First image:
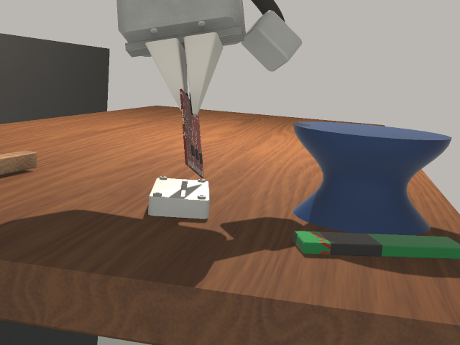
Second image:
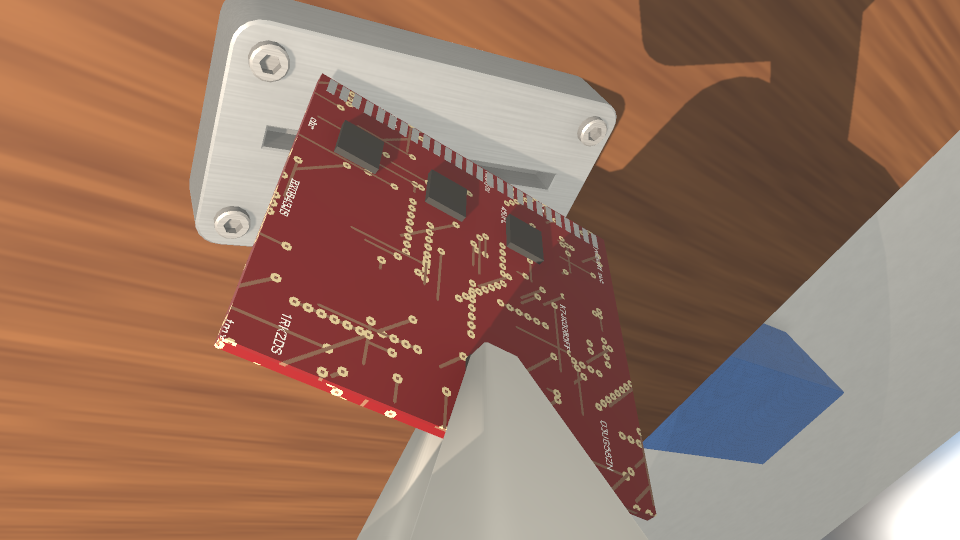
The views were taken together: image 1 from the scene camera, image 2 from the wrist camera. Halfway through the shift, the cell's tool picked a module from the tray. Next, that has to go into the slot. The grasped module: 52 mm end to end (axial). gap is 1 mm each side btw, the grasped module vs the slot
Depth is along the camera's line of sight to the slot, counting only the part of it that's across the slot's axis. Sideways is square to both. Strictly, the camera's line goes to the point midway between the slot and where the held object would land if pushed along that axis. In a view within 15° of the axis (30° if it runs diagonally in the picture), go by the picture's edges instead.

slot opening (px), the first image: (183, 188)
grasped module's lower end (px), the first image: (195, 171)
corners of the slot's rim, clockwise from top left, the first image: (182, 180), (187, 181), (185, 196), (179, 196)
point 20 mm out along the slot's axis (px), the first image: (185, 160)
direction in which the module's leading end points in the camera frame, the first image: [0.08, 0.98, -0.19]
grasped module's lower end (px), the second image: (473, 166)
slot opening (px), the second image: (426, 162)
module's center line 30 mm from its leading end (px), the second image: (469, 296)
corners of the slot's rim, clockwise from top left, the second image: (268, 127), (556, 175), (548, 190), (263, 147)
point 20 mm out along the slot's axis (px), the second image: (466, 229)
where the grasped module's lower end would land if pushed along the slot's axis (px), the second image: (446, 128)
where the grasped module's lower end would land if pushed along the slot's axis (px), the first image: (194, 189)
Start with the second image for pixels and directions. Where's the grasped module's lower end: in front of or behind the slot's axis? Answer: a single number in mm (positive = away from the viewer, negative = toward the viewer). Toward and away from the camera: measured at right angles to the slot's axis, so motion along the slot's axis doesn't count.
-3.8
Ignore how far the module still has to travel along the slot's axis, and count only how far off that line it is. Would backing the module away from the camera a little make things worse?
No
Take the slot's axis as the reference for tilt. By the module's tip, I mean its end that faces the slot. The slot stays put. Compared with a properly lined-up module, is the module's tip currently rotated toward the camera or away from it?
The tip is rotated 11° away from the camera.
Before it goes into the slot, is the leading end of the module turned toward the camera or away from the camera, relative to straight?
away
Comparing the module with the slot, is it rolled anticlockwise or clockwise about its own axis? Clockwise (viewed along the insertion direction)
clockwise
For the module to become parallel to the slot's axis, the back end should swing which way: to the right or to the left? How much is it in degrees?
right, 20°
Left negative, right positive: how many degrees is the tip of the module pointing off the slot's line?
20°
